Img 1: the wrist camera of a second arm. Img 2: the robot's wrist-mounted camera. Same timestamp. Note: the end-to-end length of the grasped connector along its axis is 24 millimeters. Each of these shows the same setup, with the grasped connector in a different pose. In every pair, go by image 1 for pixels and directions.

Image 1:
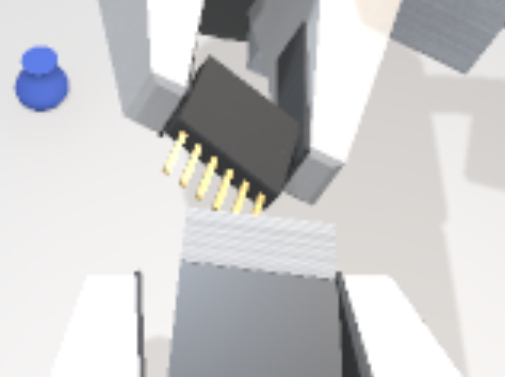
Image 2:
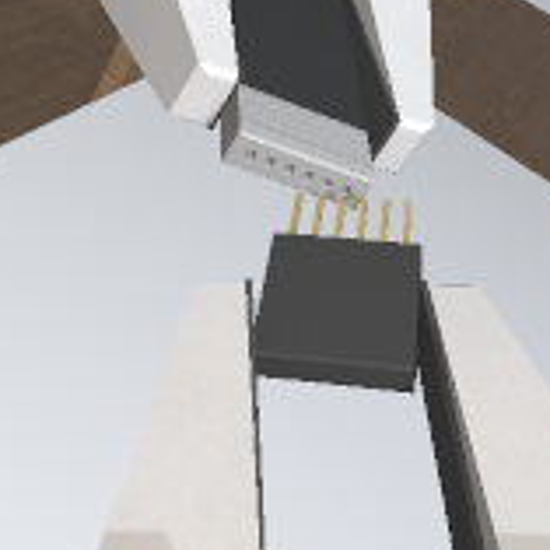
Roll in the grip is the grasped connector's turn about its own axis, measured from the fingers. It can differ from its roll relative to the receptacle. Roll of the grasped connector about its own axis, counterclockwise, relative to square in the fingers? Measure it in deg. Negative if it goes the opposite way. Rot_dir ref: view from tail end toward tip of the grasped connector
+6
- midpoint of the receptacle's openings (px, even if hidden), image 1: [258, 229]

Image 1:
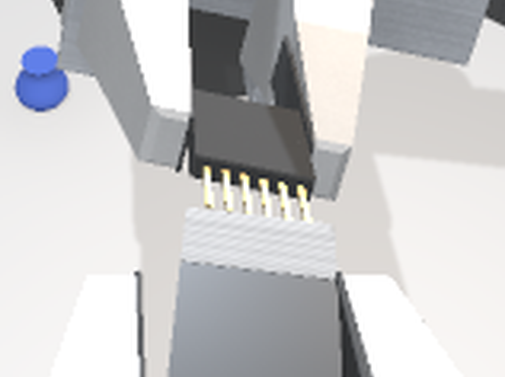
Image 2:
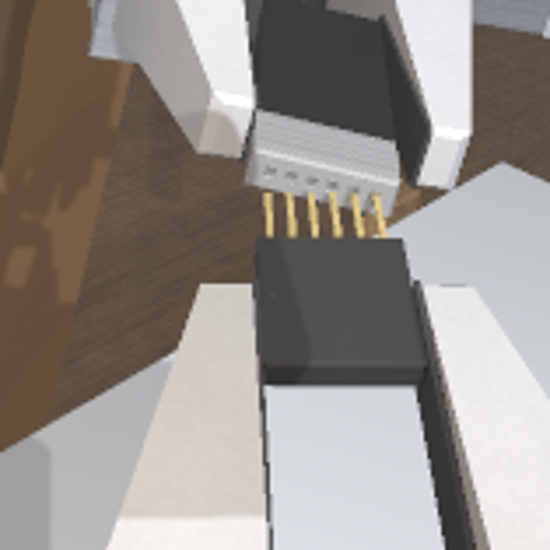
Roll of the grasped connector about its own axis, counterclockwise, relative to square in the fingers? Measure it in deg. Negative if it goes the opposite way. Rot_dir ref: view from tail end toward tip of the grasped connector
0
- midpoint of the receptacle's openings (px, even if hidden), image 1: [258, 229]

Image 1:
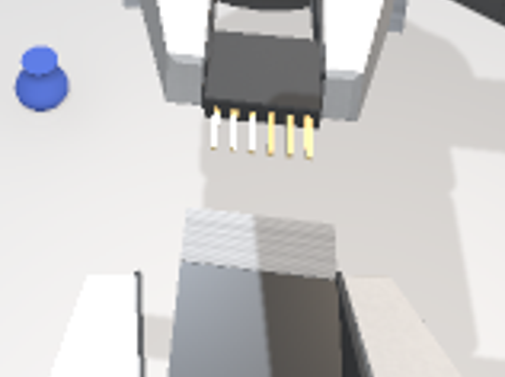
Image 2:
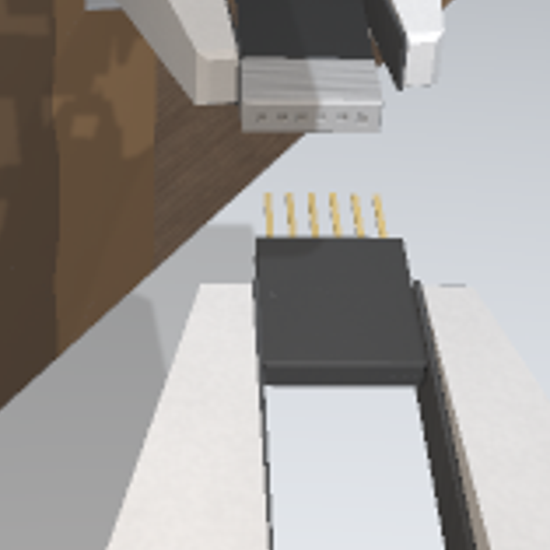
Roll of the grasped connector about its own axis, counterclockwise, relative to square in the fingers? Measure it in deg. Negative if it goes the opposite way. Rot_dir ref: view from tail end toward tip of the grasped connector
0
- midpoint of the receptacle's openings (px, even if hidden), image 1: [258, 229]

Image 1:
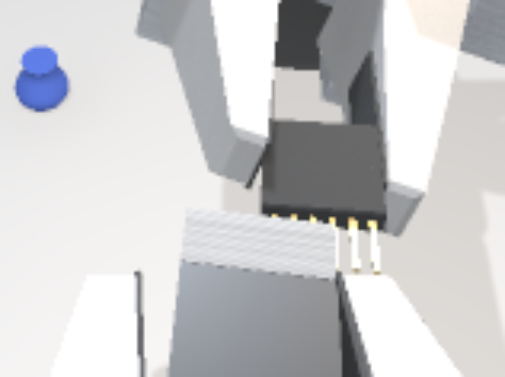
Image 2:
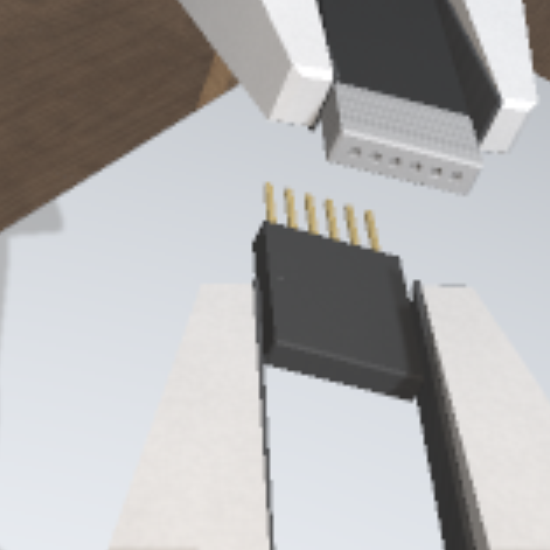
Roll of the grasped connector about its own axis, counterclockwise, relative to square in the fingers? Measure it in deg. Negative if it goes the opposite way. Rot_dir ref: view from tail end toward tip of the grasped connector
-19
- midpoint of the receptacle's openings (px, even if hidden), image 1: [258, 229]

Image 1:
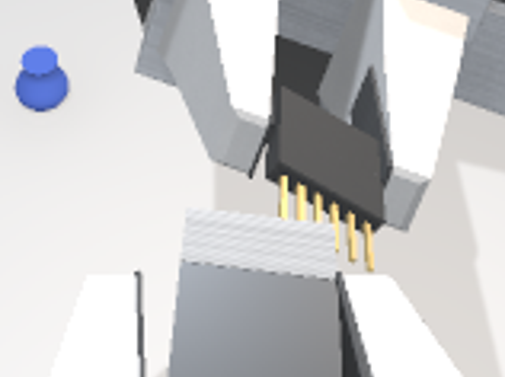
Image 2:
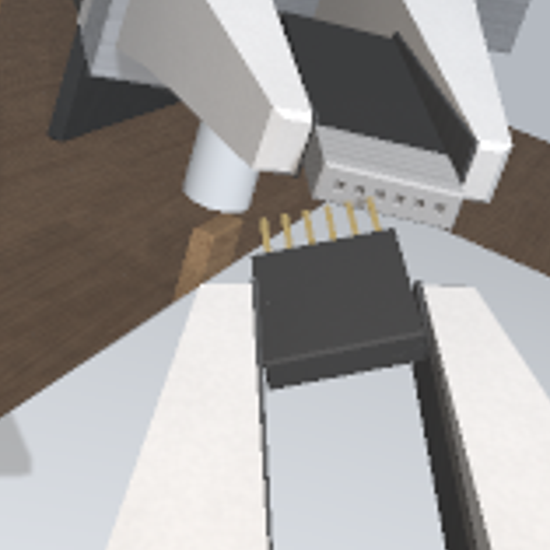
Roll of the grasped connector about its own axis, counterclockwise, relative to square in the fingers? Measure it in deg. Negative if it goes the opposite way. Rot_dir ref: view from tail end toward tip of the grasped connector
+13
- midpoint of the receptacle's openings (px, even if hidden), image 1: [258, 229]

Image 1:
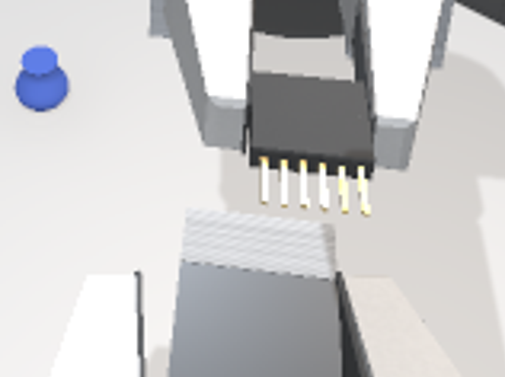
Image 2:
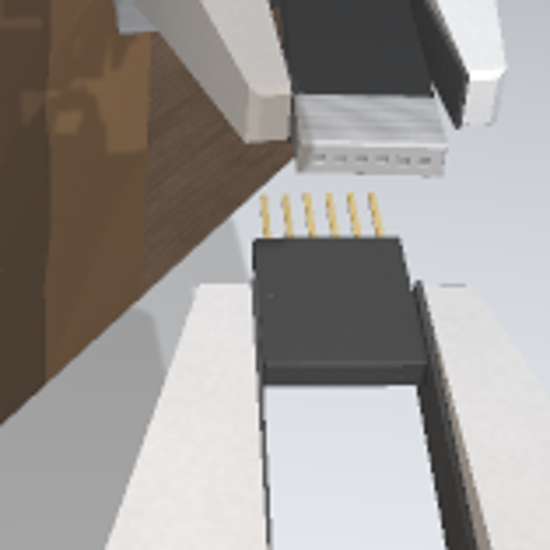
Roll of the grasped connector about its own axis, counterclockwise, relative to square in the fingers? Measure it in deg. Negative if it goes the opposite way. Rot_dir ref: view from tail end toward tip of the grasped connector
0
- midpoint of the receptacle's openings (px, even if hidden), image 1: [258, 229]
